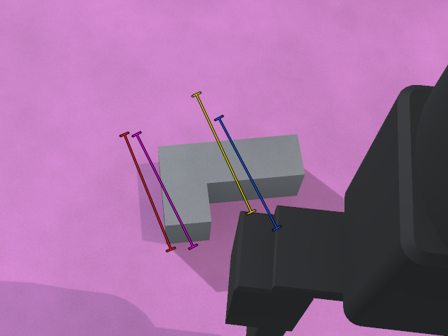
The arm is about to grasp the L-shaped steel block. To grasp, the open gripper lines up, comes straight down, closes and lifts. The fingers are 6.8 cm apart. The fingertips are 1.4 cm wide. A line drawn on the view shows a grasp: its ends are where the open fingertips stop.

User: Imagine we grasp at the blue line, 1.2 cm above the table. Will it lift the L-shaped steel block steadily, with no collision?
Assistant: Yes
